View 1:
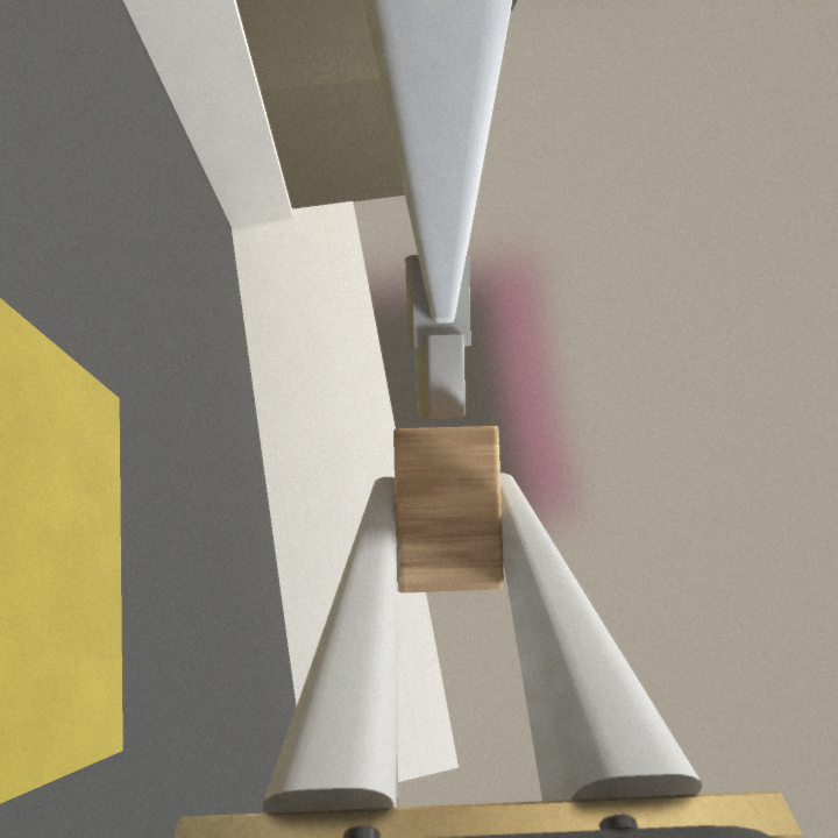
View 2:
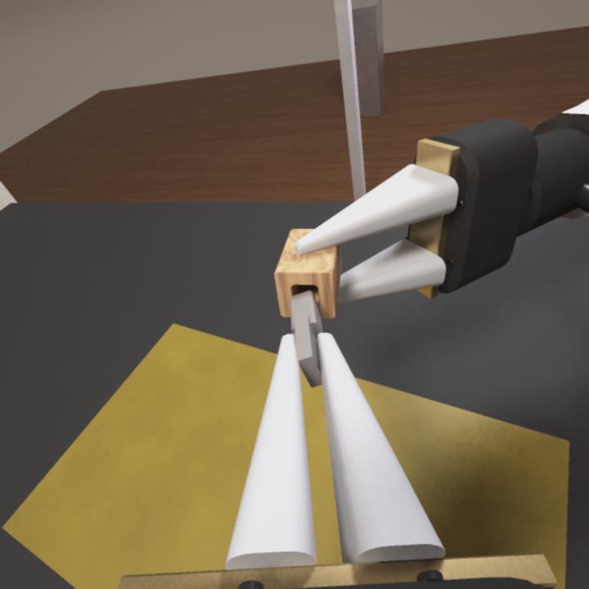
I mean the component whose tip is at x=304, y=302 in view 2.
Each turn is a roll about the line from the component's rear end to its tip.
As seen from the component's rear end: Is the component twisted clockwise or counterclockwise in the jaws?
counterclockwise
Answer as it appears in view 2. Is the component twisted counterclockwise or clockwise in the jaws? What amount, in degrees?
counterclockwise, 21°
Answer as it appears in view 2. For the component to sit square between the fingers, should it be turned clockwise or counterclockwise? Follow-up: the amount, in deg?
clockwise, 21°
